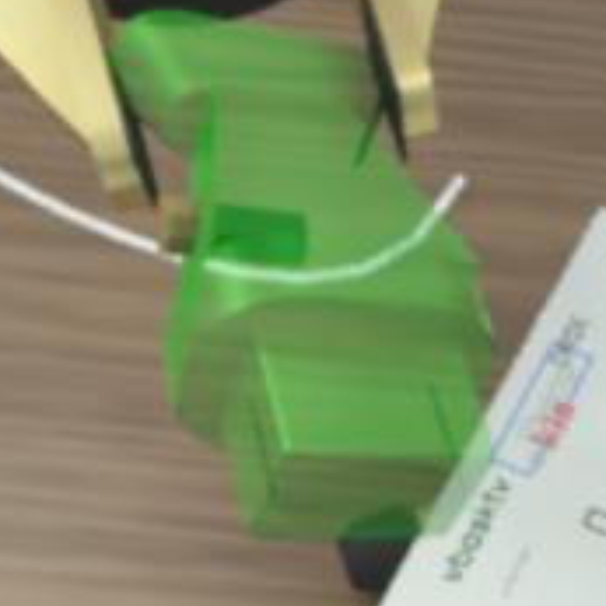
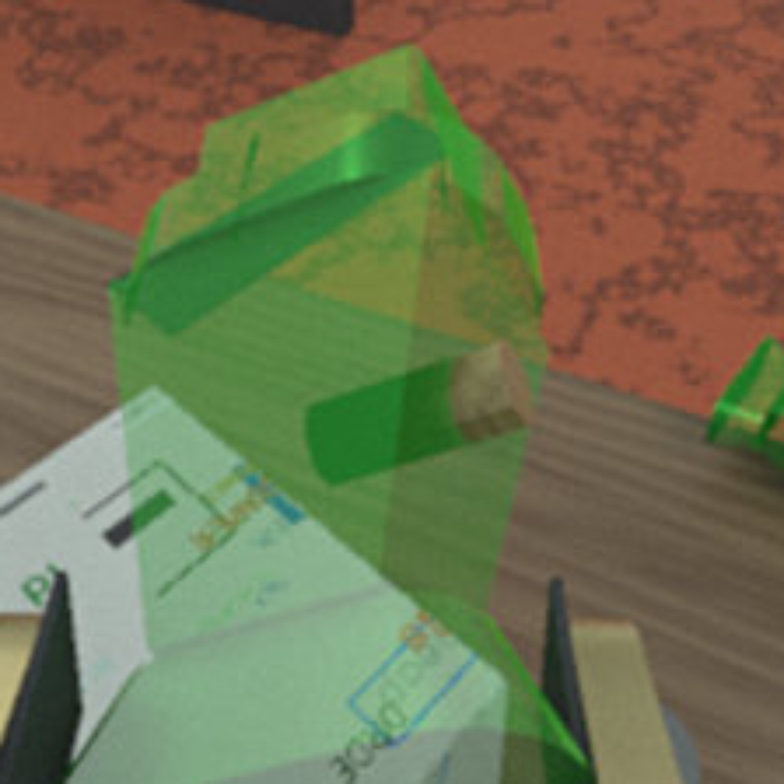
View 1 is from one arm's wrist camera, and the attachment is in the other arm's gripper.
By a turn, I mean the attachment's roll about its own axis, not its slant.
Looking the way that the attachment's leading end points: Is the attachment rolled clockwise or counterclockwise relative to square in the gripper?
Counterclockwise

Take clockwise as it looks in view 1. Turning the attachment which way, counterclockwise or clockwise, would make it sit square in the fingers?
Counterclockwise

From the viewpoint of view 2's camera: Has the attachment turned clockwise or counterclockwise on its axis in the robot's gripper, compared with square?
Counterclockwise
